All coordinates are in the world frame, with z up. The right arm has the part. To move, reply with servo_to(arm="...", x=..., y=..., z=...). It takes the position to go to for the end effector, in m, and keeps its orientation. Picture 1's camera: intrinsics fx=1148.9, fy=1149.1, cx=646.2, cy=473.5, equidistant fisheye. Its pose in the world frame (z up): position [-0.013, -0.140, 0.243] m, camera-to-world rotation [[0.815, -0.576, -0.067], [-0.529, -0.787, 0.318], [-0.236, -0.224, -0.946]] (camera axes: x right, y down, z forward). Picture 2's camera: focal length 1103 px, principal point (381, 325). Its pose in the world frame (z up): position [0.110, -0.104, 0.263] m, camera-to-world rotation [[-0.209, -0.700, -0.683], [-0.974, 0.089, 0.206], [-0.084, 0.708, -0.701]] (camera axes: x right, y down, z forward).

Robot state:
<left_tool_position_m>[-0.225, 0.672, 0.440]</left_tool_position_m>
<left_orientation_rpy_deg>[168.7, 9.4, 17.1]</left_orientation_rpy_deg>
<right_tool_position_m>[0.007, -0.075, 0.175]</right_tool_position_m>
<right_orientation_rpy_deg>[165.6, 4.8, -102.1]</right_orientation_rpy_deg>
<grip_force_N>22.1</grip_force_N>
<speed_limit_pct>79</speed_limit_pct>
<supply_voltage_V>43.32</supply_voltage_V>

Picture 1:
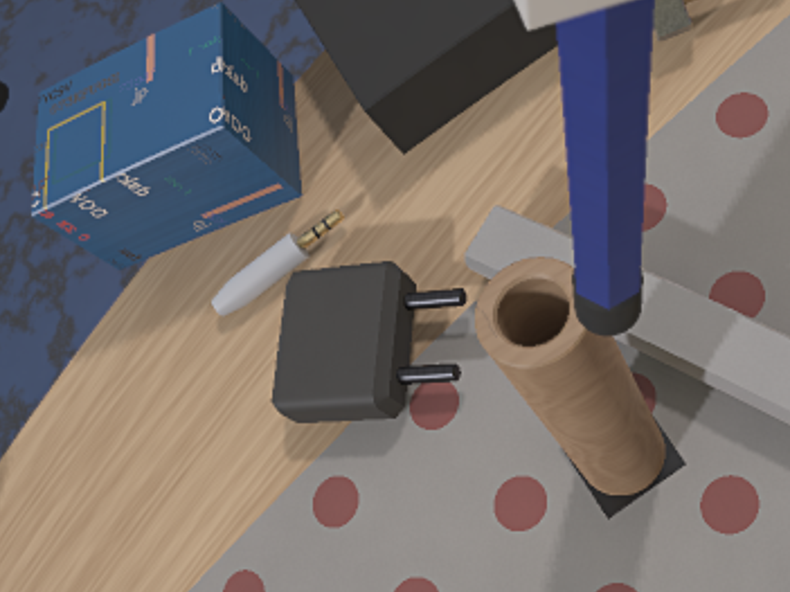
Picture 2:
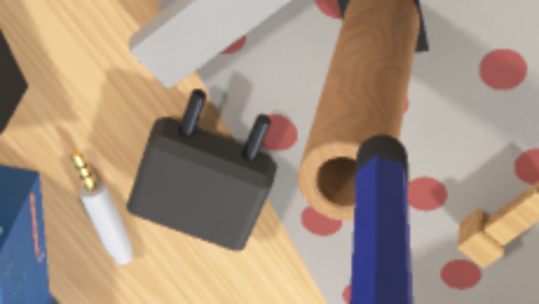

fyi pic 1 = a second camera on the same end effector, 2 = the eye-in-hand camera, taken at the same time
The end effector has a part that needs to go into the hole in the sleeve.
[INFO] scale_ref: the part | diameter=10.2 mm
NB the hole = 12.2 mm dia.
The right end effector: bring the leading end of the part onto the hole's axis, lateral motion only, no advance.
servo_to(arm="right", x=-0.003, y=-0.064, z=0.176)
